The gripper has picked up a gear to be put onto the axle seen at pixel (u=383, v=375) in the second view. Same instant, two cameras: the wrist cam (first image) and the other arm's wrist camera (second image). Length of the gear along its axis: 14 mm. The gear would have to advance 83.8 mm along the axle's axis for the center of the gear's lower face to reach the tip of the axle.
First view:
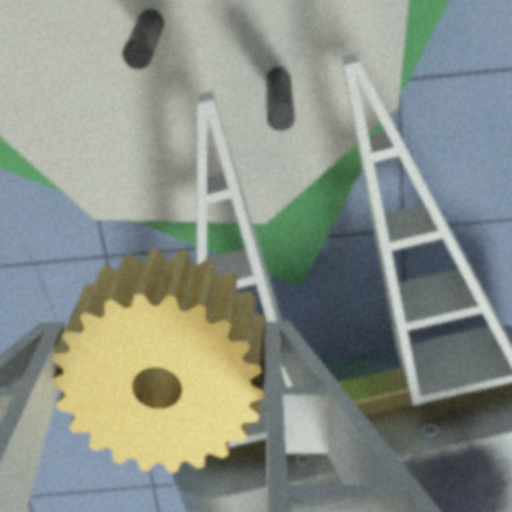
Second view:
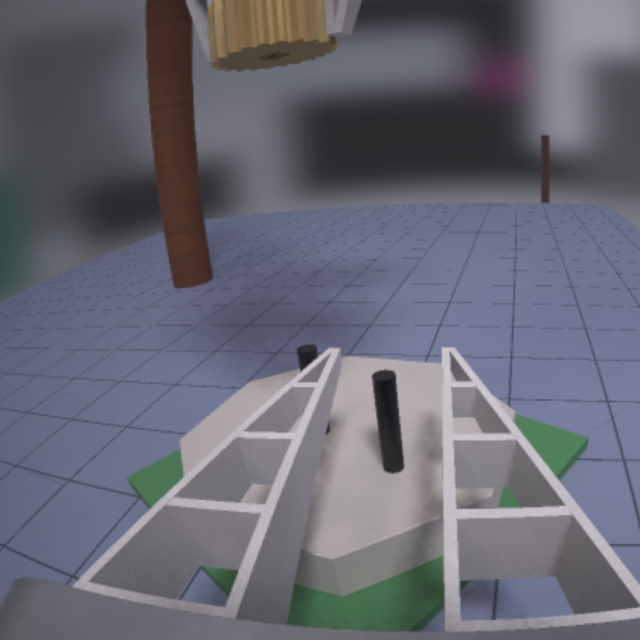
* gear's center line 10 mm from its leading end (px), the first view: (161, 371)
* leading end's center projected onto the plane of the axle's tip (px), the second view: (310, 382)
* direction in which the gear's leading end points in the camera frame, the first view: [0.03, -0.52, 0.85]
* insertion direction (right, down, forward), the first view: [-0.01, -0.52, 0.85]
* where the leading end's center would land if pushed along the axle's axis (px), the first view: (199, 150)
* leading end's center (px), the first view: (170, 336)
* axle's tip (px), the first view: (280, 117)
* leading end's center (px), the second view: (274, 56)
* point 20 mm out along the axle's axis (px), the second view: (377, 304)
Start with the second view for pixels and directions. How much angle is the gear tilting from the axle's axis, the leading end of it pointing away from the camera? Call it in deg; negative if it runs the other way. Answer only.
-1
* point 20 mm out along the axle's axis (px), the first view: (282, 147)
